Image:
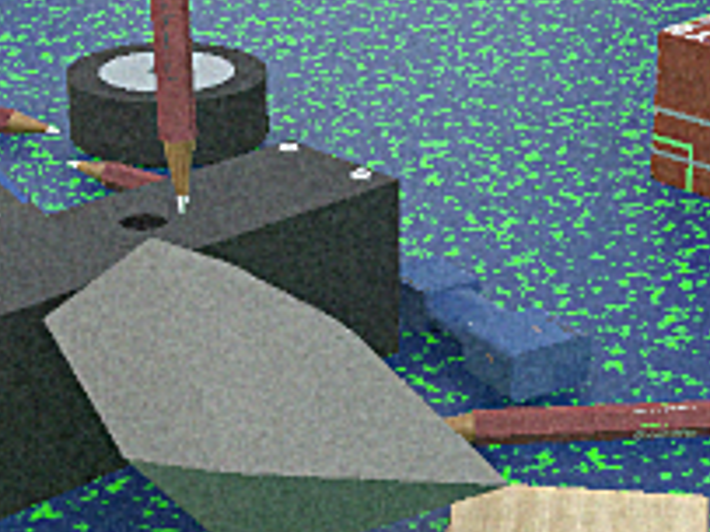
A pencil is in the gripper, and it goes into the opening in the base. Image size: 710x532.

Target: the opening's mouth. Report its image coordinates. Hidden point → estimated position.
(144, 221)
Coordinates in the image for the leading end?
(183, 213)
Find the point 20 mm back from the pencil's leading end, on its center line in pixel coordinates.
(176, 110)
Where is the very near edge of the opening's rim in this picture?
(144, 229)
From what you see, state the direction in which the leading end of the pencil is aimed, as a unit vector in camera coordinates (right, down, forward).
[-0.01, 0.92, 0.39]
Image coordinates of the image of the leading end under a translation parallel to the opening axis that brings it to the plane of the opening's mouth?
(184, 240)
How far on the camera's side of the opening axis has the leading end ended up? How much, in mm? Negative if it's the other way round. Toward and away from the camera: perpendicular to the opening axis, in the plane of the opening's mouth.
10.5
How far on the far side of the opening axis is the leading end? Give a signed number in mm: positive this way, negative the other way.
-10.5
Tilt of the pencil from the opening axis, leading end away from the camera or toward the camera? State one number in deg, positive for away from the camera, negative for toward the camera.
-2
